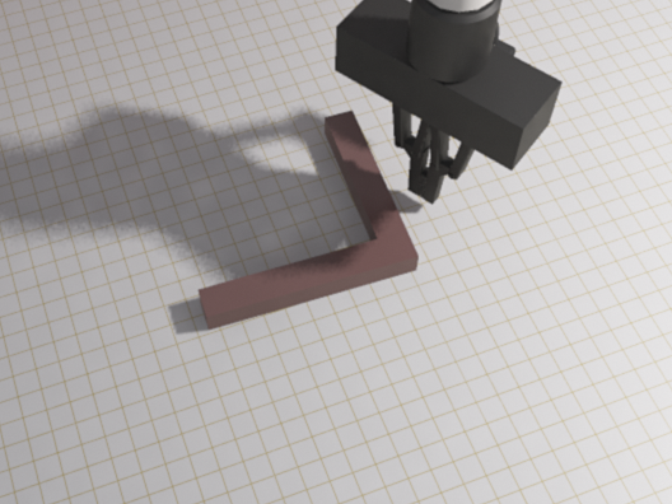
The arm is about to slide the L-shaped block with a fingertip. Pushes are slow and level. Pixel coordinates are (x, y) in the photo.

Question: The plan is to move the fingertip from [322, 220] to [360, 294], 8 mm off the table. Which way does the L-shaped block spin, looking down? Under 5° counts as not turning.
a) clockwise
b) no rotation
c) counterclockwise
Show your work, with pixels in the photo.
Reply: In the photo, it goes mostly down.
The center of mass is at [333, 235].
The push's line passes through the center of mass.
Pushing down, through the center of mass, slides it with almost no turn.
Answer: b
